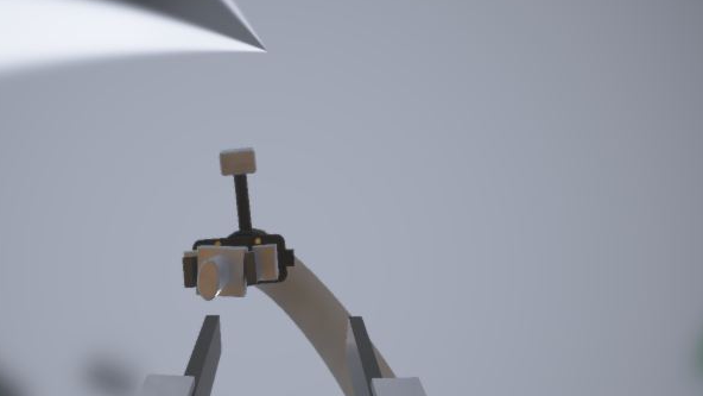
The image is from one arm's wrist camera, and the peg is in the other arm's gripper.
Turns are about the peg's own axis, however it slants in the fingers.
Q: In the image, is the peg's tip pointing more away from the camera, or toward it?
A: Toward
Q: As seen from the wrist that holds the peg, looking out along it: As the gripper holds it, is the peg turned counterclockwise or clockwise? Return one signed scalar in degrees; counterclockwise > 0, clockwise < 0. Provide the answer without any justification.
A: 6
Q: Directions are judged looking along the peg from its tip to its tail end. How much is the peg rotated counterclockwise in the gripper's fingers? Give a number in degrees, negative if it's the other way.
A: -6
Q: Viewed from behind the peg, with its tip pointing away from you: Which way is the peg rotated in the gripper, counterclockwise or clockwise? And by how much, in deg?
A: Counterclockwise, 6°
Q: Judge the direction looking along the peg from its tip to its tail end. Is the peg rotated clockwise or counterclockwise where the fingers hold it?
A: Clockwise
